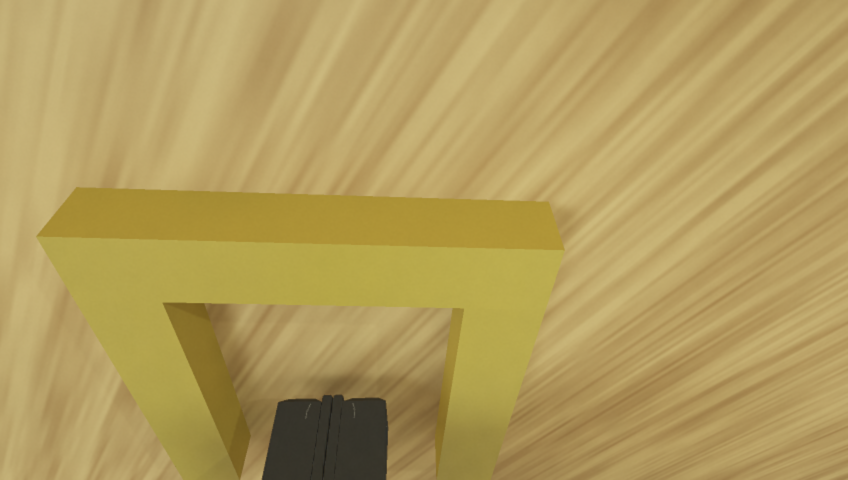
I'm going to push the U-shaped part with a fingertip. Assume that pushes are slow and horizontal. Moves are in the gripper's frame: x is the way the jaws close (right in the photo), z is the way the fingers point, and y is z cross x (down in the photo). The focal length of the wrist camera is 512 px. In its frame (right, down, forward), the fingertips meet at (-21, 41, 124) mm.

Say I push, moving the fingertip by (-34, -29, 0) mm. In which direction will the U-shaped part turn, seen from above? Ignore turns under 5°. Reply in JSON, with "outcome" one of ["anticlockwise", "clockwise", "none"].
{"outcome": "clockwise"}

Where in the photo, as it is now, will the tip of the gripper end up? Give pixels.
(151, 336)

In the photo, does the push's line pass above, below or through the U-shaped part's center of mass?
Below it

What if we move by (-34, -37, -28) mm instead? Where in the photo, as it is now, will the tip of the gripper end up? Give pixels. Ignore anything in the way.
(64, 448)
